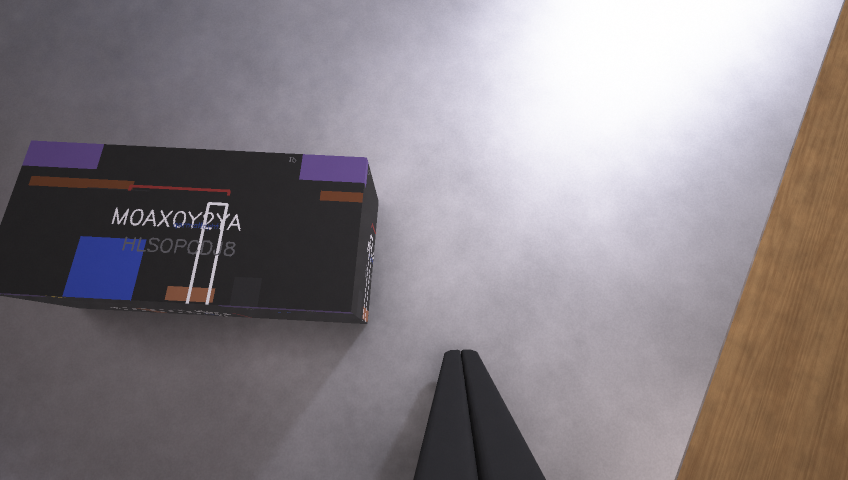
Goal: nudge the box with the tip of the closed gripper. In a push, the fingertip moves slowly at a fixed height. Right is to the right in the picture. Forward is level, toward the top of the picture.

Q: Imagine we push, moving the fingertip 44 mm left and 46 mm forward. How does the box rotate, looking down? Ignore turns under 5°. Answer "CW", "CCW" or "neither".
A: CCW

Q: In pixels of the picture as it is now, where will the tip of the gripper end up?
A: (354, 238)

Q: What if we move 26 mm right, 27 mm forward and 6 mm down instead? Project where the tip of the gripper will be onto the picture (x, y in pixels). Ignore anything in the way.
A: (518, 287)
